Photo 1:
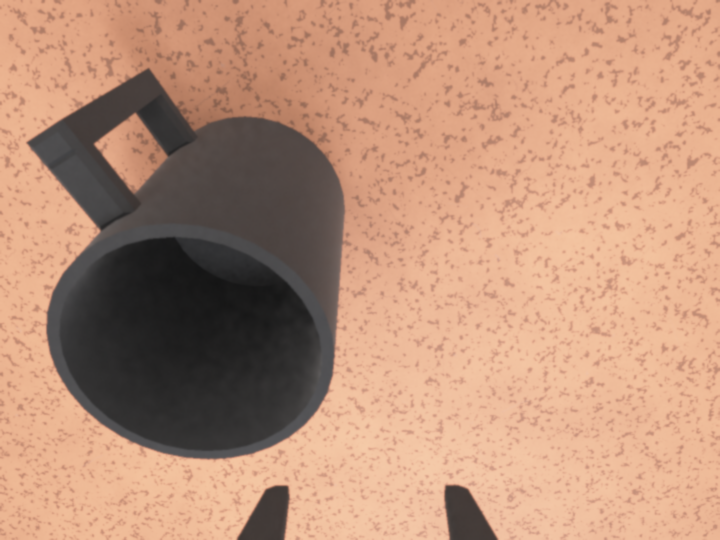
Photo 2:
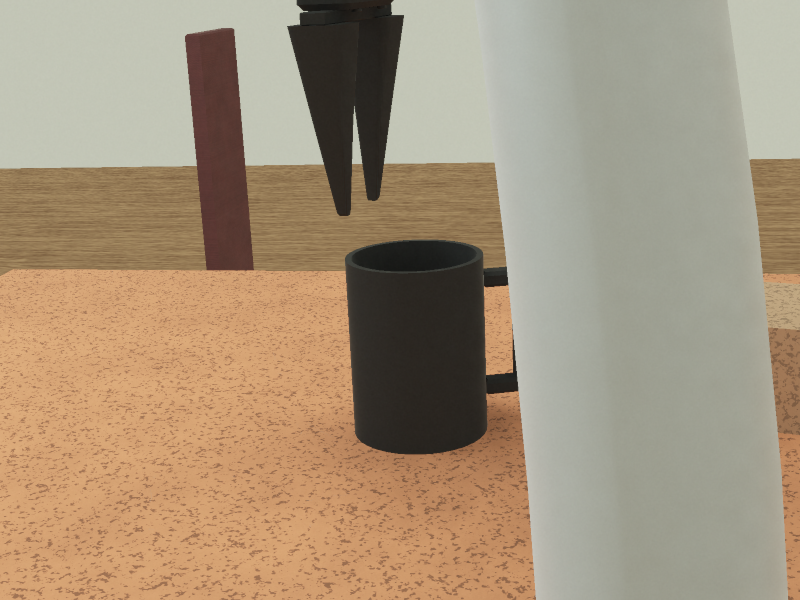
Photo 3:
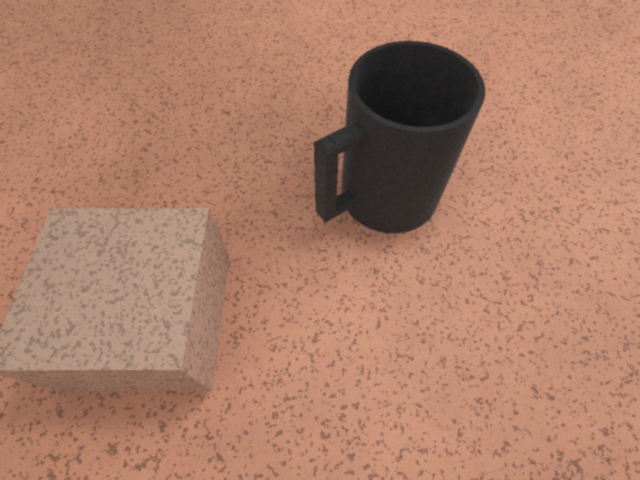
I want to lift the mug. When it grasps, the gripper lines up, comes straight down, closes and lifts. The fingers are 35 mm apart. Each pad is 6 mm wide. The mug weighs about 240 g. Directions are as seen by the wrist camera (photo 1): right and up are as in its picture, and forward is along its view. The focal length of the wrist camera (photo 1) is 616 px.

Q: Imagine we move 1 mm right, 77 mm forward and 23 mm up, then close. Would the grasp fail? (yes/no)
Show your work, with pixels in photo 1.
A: Open fingertips: (317, 348) and (417, 347)
Their height above the table: 61 mm
Way in: a finger hits the mug at (303, 426).
Answer: yes

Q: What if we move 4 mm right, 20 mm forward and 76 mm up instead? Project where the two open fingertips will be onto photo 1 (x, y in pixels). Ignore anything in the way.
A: (312, 171) and (448, 170)

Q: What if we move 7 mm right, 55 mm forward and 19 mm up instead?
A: (330, 369) and (441, 368)
